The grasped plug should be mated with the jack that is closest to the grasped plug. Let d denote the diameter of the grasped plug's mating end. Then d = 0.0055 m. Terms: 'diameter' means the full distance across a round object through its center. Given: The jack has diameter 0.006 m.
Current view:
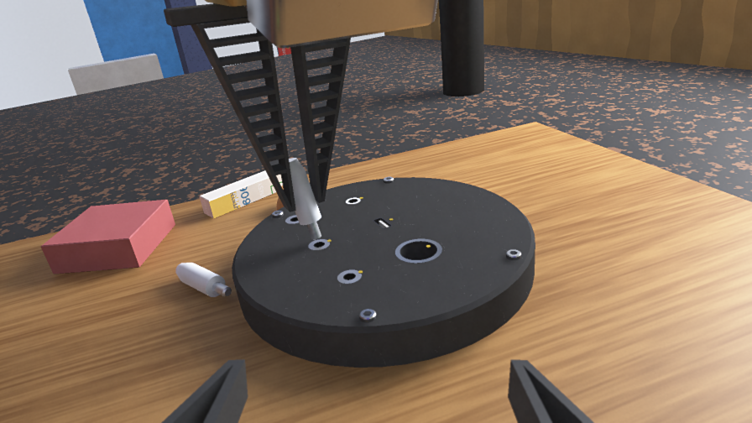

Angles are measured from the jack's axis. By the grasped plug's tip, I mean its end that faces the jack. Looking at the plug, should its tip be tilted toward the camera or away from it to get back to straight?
away
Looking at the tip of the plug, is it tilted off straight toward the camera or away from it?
Toward
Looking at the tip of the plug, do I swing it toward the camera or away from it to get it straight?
Away
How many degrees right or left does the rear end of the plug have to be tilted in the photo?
8° right.
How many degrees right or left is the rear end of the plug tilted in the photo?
8° left.
